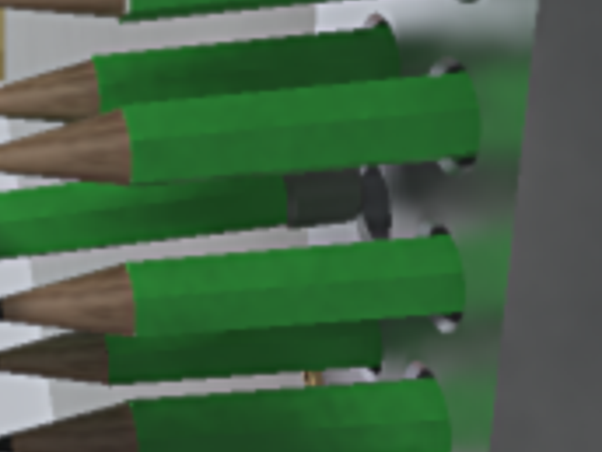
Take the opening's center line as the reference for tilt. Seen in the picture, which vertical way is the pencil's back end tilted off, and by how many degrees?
Down, 2°

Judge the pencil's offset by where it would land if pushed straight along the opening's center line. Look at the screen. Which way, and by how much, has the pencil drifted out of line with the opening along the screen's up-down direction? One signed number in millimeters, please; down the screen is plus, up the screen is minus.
-2.9 mm

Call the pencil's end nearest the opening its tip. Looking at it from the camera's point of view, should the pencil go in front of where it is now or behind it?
behind

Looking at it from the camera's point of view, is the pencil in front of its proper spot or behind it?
front

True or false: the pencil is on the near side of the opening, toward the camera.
True
